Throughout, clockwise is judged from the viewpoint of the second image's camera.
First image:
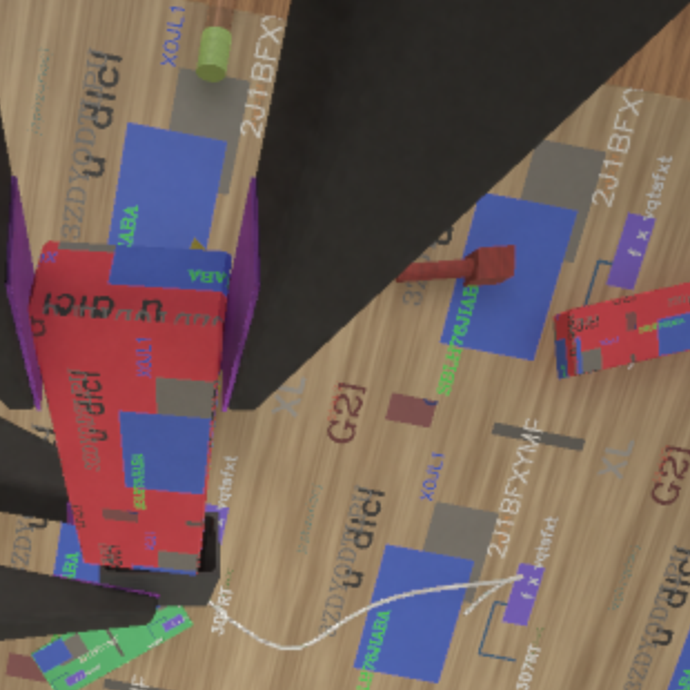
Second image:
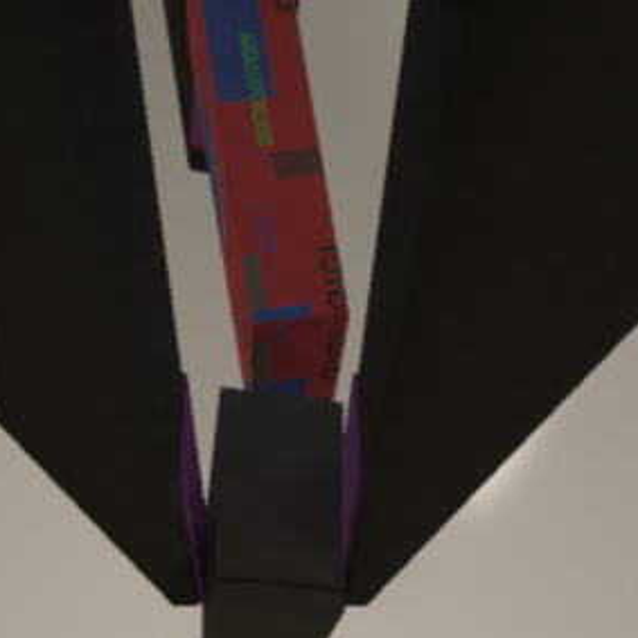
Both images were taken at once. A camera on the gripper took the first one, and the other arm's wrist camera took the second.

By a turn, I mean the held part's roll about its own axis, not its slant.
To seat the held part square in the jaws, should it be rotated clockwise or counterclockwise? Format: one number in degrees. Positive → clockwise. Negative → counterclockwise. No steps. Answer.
8.0
